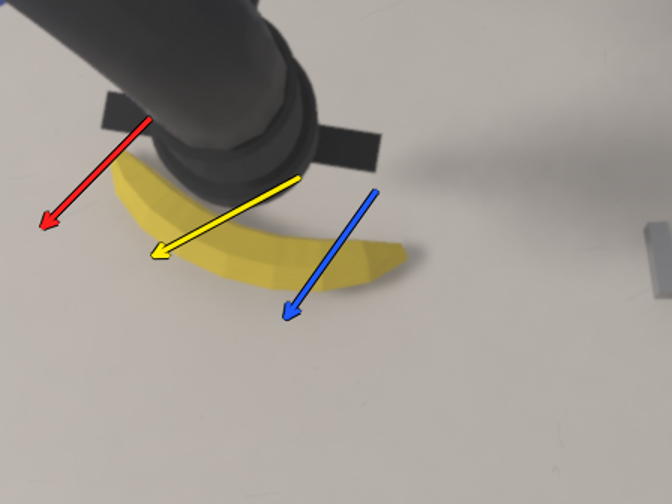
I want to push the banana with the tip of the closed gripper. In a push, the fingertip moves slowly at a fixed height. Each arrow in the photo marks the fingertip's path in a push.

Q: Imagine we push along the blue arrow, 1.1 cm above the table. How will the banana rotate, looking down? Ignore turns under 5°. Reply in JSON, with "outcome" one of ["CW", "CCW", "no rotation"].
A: {"outcome": "CW"}

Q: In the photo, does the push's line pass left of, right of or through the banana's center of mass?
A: Right of it

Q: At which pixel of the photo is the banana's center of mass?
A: (239, 238)

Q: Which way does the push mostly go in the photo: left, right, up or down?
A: down

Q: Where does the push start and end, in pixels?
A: From (375, 191) to (286, 317)
